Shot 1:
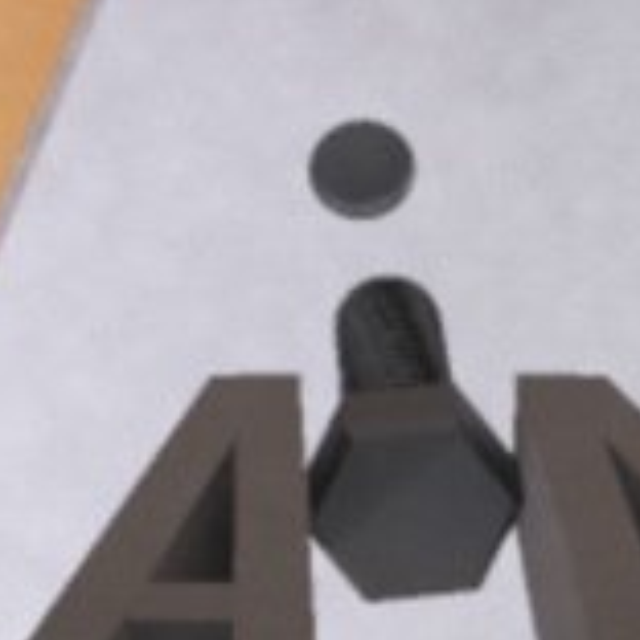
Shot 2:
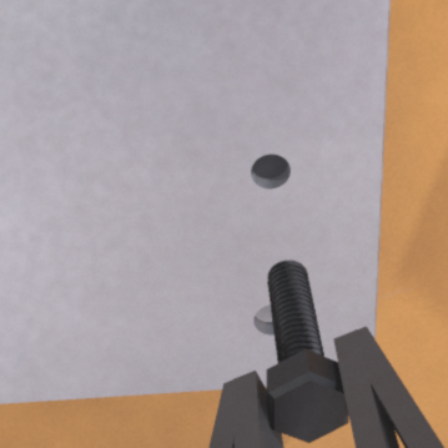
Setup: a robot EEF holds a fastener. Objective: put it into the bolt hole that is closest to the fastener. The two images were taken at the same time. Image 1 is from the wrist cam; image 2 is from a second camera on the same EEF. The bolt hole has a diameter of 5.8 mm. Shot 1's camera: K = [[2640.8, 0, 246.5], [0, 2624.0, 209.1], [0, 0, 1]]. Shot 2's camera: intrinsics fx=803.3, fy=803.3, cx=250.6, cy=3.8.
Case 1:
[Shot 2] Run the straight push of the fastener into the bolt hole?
Yes. It's lined up and straight, so slide it straight in.
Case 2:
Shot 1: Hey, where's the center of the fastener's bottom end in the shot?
(387, 322)
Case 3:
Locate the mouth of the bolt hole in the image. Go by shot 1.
(362, 170)
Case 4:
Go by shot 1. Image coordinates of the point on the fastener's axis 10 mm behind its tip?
(399, 410)
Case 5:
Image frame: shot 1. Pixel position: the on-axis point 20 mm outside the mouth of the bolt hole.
(379, 305)
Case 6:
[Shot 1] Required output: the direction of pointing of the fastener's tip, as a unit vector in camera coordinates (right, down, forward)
[0.00, -0.33, 0.94]
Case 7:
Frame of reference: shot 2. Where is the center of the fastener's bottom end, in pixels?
(287, 276)
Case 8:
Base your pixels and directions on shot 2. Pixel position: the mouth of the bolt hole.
(270, 171)
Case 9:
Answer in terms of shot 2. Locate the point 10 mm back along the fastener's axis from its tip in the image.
(297, 336)
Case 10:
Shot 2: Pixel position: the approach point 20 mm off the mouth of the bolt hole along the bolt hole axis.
(285, 258)
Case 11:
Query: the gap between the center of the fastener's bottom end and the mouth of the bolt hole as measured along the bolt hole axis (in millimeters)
22.8 mm
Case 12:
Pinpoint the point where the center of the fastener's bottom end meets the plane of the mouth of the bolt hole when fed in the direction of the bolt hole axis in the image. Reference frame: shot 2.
(270, 173)
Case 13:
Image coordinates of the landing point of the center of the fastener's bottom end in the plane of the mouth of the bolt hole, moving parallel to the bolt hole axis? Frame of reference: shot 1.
(366, 165)
